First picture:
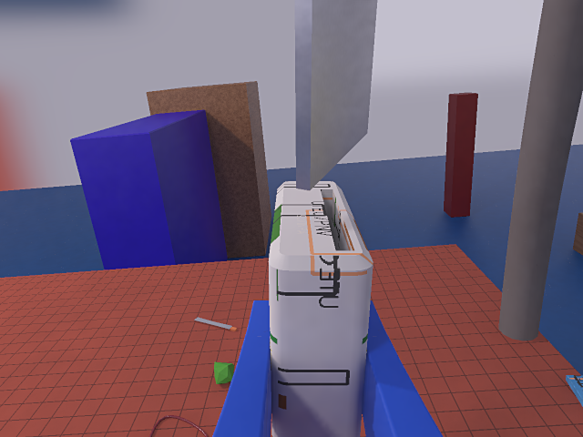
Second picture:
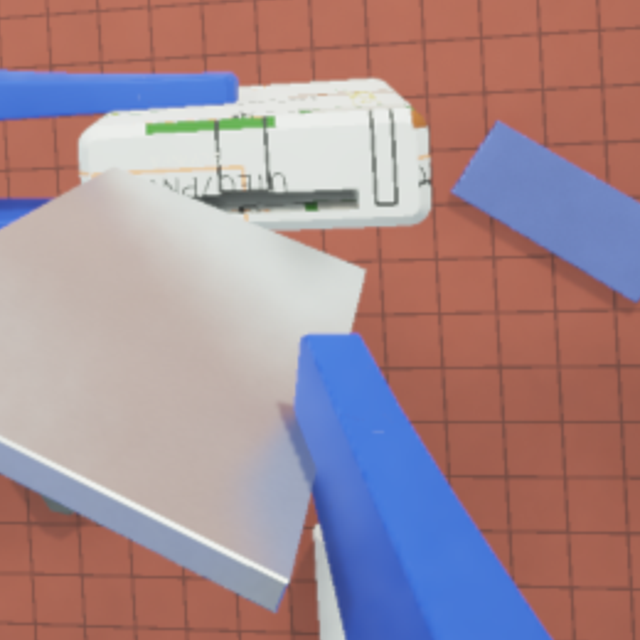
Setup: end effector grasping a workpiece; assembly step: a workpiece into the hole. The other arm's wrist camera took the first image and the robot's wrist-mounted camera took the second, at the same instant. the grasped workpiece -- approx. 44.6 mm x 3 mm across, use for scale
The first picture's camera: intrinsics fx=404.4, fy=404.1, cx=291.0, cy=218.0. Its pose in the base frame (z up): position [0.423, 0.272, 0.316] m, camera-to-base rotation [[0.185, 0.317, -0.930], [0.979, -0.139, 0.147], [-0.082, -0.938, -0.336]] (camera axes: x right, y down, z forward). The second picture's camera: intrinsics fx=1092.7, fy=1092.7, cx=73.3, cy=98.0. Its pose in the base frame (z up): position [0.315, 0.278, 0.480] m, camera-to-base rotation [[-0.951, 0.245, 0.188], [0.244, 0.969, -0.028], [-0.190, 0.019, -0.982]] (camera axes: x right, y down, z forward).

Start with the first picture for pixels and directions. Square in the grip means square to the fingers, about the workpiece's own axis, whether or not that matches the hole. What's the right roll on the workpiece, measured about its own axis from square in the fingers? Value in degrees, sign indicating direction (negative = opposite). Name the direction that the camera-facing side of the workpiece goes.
-19
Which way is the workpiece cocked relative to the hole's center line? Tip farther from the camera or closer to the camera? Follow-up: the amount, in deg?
Farther, 8°
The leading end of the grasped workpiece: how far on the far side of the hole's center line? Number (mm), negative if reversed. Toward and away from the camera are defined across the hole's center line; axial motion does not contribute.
1.3
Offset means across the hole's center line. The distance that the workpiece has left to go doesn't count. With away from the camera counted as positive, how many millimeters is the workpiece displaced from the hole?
1.3 mm
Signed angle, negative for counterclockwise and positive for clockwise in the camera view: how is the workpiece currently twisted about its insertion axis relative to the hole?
24°
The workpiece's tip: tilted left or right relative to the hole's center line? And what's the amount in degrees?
0°
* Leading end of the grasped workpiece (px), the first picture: (338, 156)
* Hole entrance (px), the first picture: (334, 213)
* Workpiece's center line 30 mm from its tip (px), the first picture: (344, 18)
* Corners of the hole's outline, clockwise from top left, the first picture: (320, 189), (332, 189), (354, 250), (335, 250)
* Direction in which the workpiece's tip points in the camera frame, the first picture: [0.01, 0.89, 0.46]
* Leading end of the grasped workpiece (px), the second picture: (232, 224)
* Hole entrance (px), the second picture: (228, 204)
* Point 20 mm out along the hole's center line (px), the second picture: (223, 228)
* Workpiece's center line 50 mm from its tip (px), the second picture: (161, 308)
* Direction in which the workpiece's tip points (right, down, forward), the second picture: [0.31, -0.10, 0.95]
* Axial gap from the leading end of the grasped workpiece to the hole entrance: 14.2 mm
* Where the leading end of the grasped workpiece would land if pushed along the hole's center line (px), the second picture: (235, 207)
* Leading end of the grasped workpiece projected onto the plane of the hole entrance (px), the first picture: (335, 212)
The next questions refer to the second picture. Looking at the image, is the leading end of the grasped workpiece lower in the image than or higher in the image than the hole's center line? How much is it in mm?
Lower, 0.5 mm
